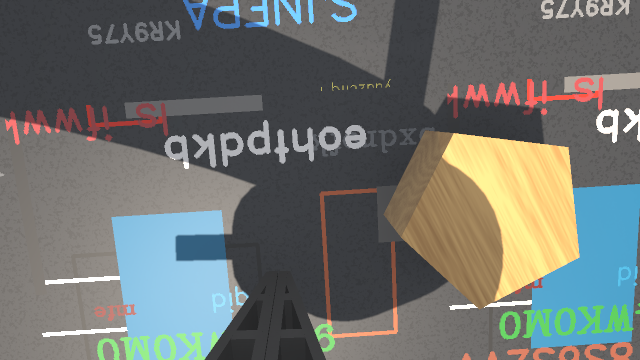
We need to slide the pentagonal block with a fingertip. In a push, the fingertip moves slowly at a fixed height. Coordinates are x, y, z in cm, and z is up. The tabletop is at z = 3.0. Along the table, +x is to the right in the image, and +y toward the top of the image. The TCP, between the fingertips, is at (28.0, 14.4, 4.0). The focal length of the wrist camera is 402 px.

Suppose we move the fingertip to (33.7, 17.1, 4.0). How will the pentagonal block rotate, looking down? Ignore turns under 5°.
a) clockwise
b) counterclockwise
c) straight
a
